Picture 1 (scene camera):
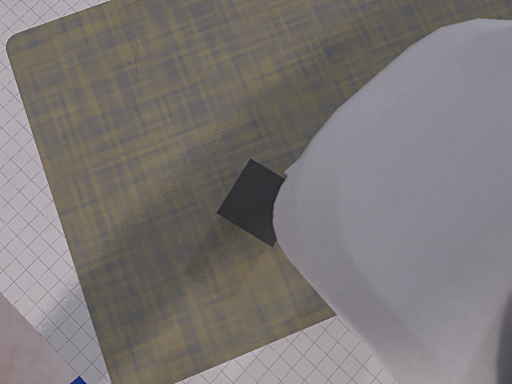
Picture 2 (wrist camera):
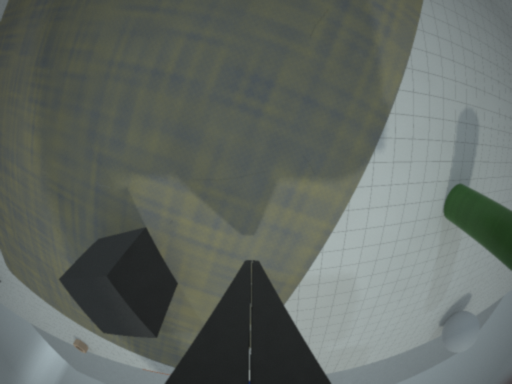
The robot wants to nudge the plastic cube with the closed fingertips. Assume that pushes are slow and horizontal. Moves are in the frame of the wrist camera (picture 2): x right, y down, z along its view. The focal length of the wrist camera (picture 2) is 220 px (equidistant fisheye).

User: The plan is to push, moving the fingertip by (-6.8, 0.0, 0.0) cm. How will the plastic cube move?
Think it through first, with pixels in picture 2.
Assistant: The push goes from (251, 265) to (104, 253).
In picture 2, it goes mostly left.
The center of mass is at (121, 283). Projected to the push's height, it's at (124, 279).
The push's line passes above the center of mass.
Pushing left, above the center of mass, turns it counterclockwise.
Answer: It slides, and turns counterclockwise by about 50° (seen from above).

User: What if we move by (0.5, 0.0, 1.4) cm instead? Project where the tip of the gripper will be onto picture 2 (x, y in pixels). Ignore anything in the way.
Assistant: (263, 255)

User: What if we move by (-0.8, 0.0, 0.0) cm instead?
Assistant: (231, 265)

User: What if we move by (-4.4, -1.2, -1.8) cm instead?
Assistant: (122, 239)
